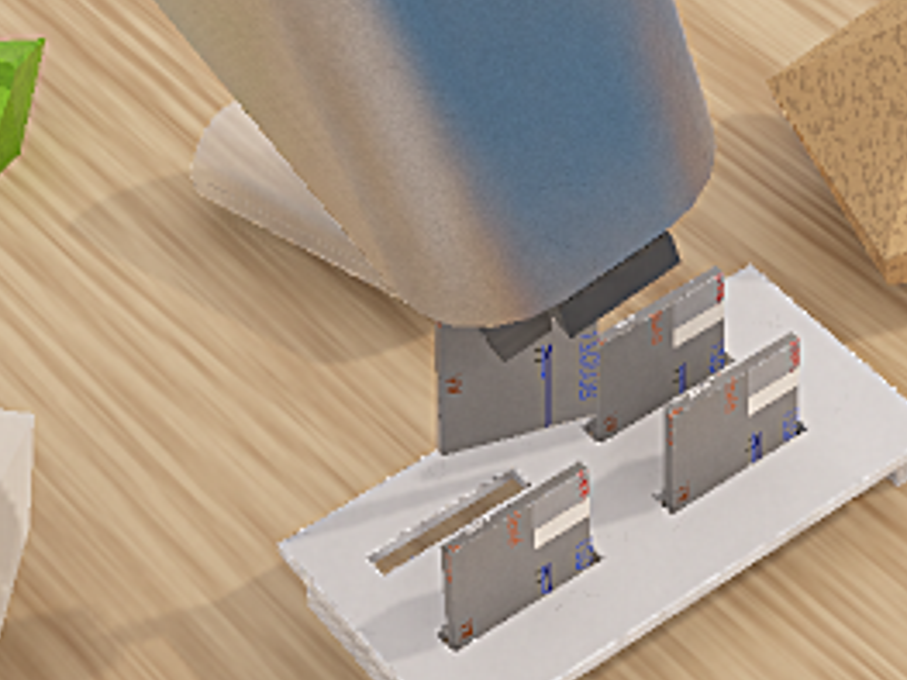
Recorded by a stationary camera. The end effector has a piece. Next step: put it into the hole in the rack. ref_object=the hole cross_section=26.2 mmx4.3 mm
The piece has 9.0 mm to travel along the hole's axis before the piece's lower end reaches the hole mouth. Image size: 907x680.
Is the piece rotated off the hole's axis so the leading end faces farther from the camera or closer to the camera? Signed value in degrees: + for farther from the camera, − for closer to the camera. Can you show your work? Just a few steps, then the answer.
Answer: If it were straight, the piece would be seen about 41° from end-on
It's seen about 44° from end-on
Its back end leans 44 - 41 = 3° farther from the camera, so its leading end points closer to the camera
Answer: -3
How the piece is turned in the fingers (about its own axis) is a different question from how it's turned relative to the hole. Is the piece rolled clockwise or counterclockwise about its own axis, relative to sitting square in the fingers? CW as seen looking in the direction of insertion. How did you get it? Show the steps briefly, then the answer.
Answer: Across its leading end, its midline runs from (438, 452) to (593, 411)
Square in the fingers, that would run from (445, 463) to (586, 400)
So it's rolled about 12° clockwise
Answer: clockwise
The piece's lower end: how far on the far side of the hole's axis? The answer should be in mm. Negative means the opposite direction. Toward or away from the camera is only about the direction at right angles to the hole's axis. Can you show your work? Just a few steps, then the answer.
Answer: Leading end at (516, 431), hole at (449, 520)
Gap along the axis ≈ 9.0 mm
Pushed straight in, it lands at (518, 472)
Its miss has a component of 42.2 px farther from the camera
Scale that way ≈ 5.3 px/mm
Offset = 42.2 / 5.3 = 8.0 mm
Answer: +8.0
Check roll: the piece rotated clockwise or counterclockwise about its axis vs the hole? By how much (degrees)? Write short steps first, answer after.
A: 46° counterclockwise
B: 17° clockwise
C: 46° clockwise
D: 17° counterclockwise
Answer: Across its leading end, its midline runs from (438, 452) to (593, 411)
Matched to the hole, that would run from (449, 468) to (581, 396)
So it's rolled about 17° clockwise
Answer: B
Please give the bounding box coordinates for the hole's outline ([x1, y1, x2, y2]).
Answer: [366, 467, 530, 574]
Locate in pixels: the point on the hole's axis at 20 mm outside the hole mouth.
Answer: (442, 428)
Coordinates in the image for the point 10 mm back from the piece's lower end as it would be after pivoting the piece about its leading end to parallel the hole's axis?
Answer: (514, 385)
